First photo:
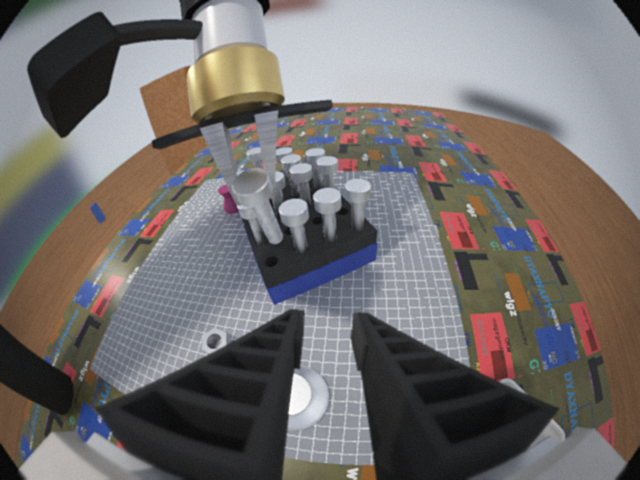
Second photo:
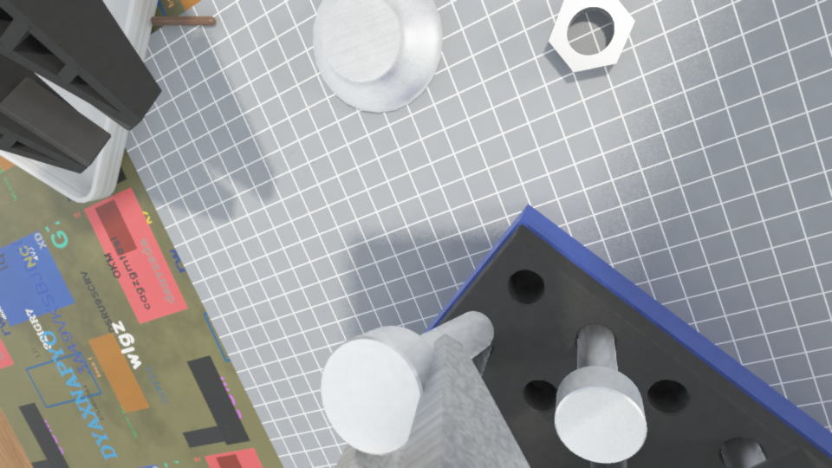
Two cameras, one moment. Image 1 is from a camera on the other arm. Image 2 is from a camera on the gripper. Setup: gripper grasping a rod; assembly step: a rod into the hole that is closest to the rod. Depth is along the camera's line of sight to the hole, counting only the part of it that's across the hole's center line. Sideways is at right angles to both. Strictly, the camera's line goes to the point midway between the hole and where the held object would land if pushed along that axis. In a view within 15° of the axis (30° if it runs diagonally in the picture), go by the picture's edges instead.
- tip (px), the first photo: [275, 237]
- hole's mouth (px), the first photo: [271, 261]
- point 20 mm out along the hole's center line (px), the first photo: [265, 246]
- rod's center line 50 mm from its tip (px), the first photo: [257, 197]
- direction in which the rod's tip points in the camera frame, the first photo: [0.08, 0.50, 0.86]
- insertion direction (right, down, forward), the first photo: [0.09, 0.71, 0.70]
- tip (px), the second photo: [474, 331]
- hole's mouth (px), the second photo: [525, 287]
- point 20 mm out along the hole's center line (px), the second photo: [519, 310]
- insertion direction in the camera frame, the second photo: [0.30, -0.26, 0.92]
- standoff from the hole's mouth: 32 mm
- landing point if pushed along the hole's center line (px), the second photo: [491, 292]
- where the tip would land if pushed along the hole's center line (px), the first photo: [283, 263]

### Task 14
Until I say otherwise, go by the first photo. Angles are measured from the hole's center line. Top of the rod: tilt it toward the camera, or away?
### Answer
Away

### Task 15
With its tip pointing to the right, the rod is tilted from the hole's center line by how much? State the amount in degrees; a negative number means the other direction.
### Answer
5

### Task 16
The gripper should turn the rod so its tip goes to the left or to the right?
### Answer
So the tip goes to the left.

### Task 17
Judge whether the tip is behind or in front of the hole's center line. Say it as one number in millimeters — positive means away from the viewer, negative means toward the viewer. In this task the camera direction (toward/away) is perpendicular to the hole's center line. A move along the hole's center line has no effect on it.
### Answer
-7

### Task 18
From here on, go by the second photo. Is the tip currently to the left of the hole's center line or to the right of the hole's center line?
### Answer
left

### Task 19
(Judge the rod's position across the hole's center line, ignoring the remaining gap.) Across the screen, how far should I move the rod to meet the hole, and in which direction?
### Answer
11 mm to the right
